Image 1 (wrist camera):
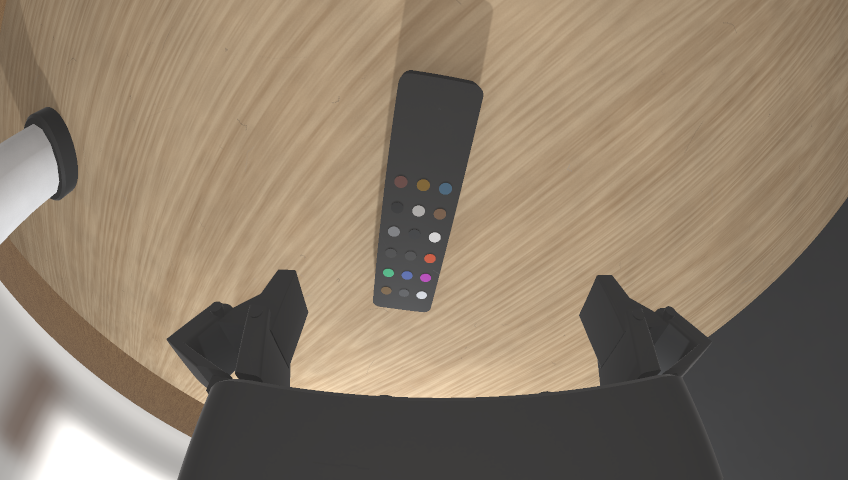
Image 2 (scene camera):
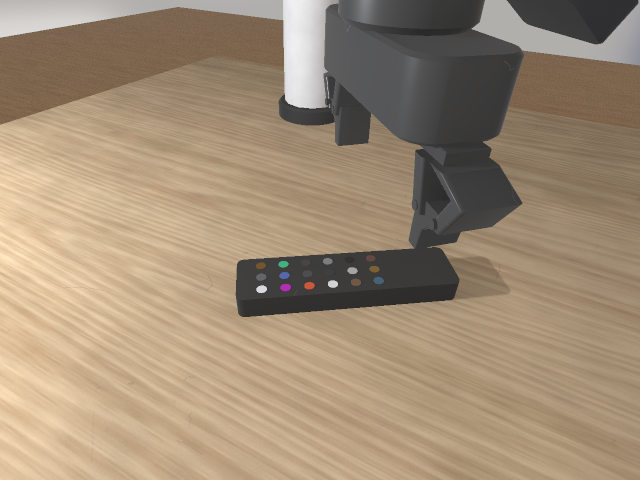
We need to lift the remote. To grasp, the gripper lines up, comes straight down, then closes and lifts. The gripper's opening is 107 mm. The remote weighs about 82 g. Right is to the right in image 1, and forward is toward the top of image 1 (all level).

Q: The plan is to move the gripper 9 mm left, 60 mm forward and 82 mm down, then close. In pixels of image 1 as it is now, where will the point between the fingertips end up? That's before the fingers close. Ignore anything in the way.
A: (426, 83)

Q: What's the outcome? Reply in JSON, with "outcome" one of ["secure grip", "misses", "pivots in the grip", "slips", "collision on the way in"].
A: {"outcome": "secure grip"}

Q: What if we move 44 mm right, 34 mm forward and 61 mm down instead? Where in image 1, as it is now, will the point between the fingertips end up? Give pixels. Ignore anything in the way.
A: (537, 149)

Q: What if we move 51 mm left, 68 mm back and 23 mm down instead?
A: (349, 351)
